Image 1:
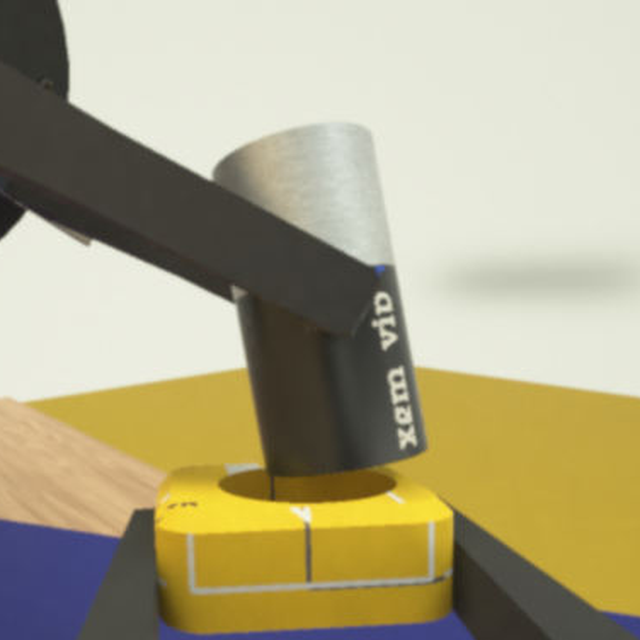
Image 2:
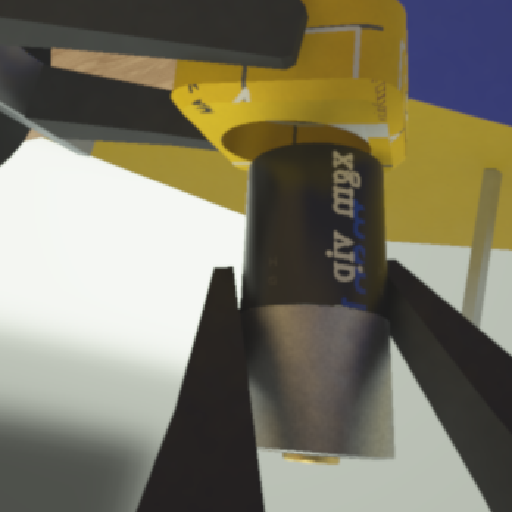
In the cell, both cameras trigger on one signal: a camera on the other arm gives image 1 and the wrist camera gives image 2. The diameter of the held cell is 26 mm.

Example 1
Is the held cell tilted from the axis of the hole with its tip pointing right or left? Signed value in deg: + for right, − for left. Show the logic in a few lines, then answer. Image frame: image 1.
Tip at [345, 461]
50 mm back along its center line: [289, 157]
If it were straight, that would be at [339, 143]
The difference has a component of 50.5 px left
At about 6.45 px/mm, that's 50.5 / 6.45 = 7.8 mm
Its tail end leans asin(7.8 / 50) = 9° that way, so its tip points right
Answer: 9
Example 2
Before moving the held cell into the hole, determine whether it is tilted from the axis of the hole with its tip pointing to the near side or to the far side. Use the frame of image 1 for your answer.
Near side
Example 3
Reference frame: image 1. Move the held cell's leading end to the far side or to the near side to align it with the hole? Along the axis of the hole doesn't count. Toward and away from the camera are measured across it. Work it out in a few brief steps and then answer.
Image 1: tip at [345, 461], hole at [305, 481]
Image 2: tip at [314, 172], hole at [294, 148]
Let g be the gap along the axis, d the offset away from image 1's camera, and s the offset to the right in image 1
s ≈ 6.4 mm
In image 1 it looks 3.3 mm out along the axis: 0.98 g + 0.21 d - 0.01 s = 3.3
In image 2 it looks 4.3 mm across the axis (right is positive): 1.0 d = 4.3
Solving: g = 2.5 mm, d = 4.3 mm
Answer: Near side
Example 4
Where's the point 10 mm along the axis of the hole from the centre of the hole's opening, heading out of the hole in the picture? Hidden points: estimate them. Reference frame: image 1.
[303, 419]
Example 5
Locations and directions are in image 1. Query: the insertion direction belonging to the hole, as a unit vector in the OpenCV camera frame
[0.04, 0.99, 0.10]
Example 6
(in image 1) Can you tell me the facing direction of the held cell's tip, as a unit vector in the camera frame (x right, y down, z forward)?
[0.18, 0.98, 0.02]
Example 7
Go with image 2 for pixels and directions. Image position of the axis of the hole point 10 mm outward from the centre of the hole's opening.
[290, 200]
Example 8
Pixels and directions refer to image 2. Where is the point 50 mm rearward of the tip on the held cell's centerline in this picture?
[311, 453]
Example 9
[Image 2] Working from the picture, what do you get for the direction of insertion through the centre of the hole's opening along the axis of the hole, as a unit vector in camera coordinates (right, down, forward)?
[0.11, -0.97, 0.23]
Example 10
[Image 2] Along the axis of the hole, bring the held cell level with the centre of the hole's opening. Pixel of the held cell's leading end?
[315, 160]
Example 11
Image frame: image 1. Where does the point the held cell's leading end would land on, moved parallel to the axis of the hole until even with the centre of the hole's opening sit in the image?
[345, 476]
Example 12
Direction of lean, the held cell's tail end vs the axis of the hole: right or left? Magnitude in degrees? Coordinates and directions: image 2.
Right, 3°
